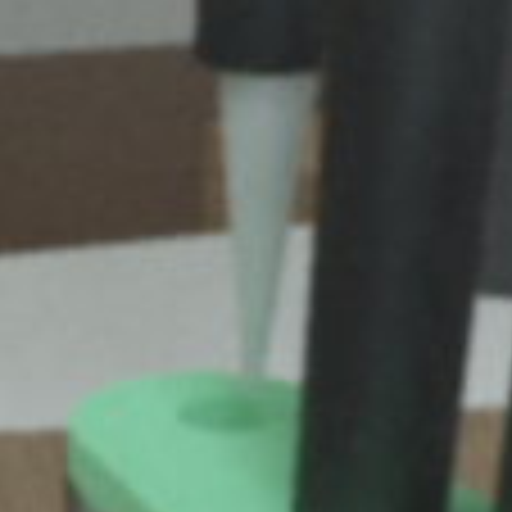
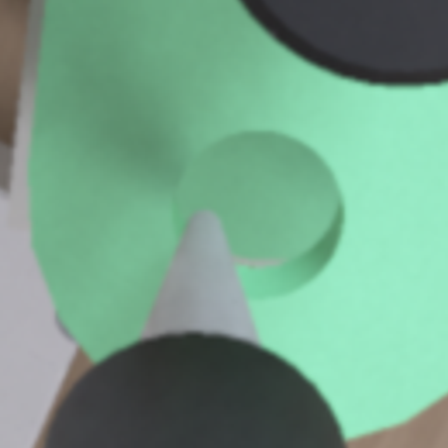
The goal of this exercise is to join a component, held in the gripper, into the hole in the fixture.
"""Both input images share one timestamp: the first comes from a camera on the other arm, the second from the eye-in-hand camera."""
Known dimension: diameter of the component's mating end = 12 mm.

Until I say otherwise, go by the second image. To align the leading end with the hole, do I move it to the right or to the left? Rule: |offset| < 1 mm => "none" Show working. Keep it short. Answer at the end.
Leading end at (204,226), hole at (258,216)
Gap along the axis ≈ 3.3 mm
Pushed straight in, it lands at (204,210)
Its miss has a component of 53.8 px to the left
Scale that way ≈ 13.87 px/mm
Offset = 53.8 / 13.87 = 3.9 mm
Final answer: Right
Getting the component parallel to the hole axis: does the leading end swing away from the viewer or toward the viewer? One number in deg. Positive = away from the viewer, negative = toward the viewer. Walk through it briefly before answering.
Leading end at (204,226)
30 mm back along its center line: (198,401)
If it were straight, that would be at (197,393)
The difference has a component of 7.7 px away from the viewer
At about 15.39 px/mm, that's 7.7 / 15.39 = 0.5 mm
Its rear end leans asin(0.5 / 30) = 1° that way, so its leading end points toward the viewer
Final answer: 1
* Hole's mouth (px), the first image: (224,415)
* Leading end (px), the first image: (251,387)
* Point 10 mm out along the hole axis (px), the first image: (228,341)
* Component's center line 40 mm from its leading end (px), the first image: (268,62)
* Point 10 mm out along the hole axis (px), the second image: (259,265)
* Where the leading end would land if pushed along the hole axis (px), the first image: (250,411)
